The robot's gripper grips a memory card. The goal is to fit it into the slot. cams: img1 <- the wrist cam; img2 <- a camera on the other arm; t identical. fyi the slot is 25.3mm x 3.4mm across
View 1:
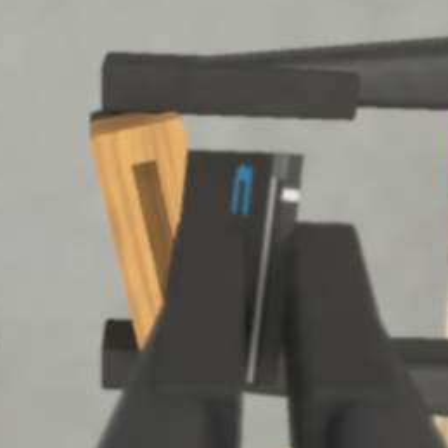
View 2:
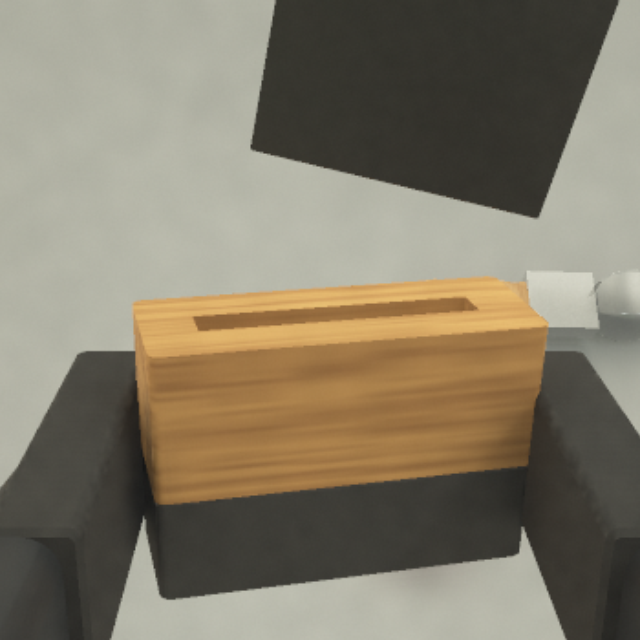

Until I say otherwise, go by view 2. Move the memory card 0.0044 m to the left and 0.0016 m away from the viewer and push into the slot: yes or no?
No. Swing the memory card's tail end 11° to the left and 12° away from the viewer, pivoting on its leading end. Twist it 20° anticlockwise, as seen from its tail end. Then make that move, and slide it straight in.
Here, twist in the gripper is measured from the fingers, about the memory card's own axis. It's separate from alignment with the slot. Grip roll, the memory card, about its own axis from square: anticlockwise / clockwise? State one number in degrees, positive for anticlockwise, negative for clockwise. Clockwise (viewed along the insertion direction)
-5
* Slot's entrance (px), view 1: (162, 248)
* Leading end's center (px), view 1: (184, 243)
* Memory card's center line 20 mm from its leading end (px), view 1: (239, 259)
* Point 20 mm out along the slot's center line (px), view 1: (173, 292)
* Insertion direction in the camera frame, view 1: [-0.12, -0.34, 0.93]
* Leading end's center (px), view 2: (395, 179)
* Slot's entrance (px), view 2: (337, 313)
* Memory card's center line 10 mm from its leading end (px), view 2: (426, 62)
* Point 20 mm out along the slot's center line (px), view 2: (345, 79)
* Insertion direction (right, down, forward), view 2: [-0.01, 0.88, 0.47]
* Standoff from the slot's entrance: 0.0124 m
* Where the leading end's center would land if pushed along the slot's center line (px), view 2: (387, 321)
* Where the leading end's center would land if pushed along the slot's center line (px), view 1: (176, 219)
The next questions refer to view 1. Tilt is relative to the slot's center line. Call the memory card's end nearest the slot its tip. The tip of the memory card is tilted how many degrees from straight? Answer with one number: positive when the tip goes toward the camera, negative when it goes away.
-6°
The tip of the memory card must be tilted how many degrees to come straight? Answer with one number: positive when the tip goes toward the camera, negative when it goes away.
+6°
